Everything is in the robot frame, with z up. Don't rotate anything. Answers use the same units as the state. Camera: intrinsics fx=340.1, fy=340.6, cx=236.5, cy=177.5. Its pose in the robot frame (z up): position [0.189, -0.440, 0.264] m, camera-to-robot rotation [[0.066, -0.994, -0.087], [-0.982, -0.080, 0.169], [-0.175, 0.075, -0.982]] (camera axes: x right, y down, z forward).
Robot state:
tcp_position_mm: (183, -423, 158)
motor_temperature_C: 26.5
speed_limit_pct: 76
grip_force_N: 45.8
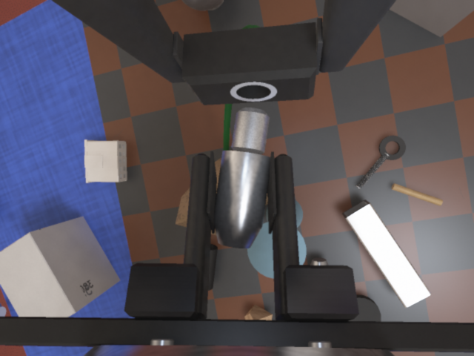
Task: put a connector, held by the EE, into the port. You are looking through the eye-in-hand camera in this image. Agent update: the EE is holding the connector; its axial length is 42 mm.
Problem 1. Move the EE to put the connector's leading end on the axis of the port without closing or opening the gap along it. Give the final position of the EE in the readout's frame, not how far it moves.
(183, -423, 156)
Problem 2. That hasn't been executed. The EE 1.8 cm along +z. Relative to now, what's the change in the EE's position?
(0, 0, 18)
